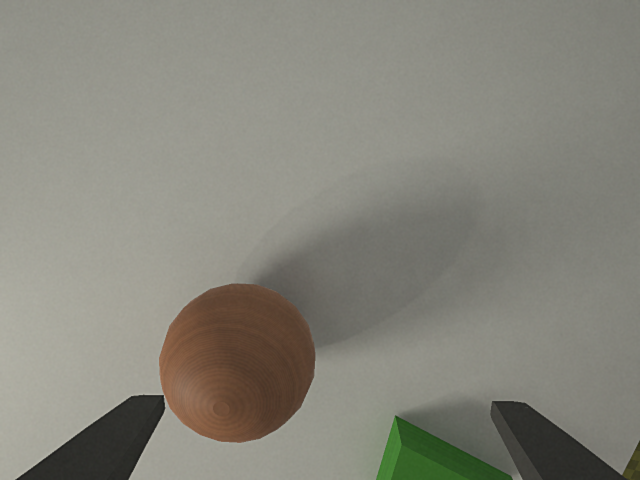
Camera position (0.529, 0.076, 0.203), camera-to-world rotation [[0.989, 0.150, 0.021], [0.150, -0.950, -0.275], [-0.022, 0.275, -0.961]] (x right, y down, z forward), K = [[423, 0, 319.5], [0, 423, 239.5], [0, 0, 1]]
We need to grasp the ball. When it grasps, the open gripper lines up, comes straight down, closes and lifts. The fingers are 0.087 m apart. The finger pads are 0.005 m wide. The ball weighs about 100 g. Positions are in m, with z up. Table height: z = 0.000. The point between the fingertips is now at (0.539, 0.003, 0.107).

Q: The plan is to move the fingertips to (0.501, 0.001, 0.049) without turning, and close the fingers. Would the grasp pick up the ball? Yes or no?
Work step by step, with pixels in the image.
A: Open fingertips: (121, 299) and (340, 302)
Their height above the table: 0.049 m
Way in: clear.
Between the pads: nothing. They close 0.003 m to the side of it.
Answer: No
